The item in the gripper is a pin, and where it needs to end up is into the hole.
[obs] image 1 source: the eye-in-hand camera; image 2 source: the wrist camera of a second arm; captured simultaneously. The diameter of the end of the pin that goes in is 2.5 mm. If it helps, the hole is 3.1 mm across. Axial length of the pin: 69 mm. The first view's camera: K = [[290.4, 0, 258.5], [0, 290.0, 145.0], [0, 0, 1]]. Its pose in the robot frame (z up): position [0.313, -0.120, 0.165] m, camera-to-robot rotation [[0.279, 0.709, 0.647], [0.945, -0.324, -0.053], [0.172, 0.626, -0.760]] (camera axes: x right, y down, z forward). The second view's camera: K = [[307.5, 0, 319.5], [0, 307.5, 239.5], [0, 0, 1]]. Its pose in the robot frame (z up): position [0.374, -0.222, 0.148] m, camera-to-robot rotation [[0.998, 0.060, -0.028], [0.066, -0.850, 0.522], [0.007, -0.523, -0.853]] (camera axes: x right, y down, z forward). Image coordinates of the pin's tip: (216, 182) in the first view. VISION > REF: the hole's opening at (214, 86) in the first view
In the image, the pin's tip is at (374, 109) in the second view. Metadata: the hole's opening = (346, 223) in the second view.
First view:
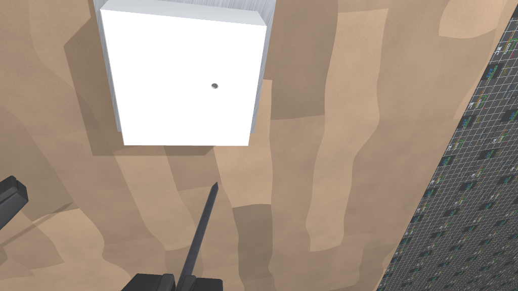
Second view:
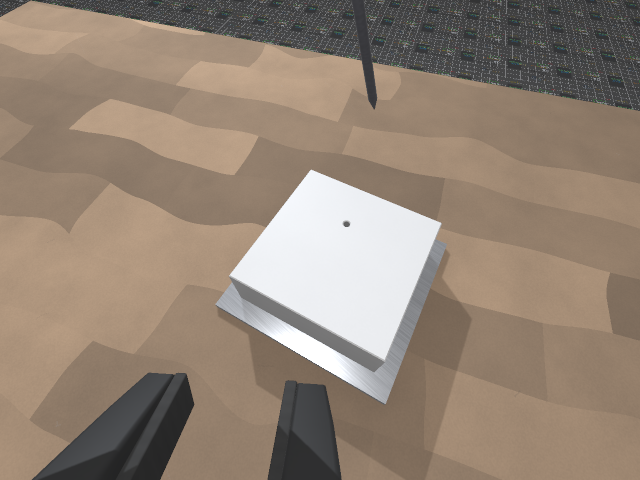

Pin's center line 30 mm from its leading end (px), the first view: (195, 248)
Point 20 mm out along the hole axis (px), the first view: (216, 107)
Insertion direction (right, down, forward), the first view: [-0.17, -0.63, 0.76]
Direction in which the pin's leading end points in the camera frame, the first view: [0.06, -0.46, 0.89]
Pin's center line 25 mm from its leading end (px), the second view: (360, 20)
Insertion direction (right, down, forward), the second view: [-0.01, 0.52, 0.85]
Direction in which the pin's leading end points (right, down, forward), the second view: [0.27, 0.38, 0.89]
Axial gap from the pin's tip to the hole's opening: 63.5 mm
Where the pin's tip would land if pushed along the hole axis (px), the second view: (352, 231)
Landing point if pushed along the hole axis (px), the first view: (209, 93)
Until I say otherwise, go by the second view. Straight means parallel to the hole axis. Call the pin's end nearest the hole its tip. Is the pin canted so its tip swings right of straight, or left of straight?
Right
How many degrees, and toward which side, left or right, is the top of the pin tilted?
14.4 degrees, left
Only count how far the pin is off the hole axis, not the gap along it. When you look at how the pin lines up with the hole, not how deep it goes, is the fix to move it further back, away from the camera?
Yes
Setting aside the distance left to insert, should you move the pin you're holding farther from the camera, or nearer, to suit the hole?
Farther
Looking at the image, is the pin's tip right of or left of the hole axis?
Right
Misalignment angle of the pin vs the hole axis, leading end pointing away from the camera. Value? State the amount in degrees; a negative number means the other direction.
11.2
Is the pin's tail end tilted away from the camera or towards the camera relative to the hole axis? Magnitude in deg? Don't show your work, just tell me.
Towards, 11.2°
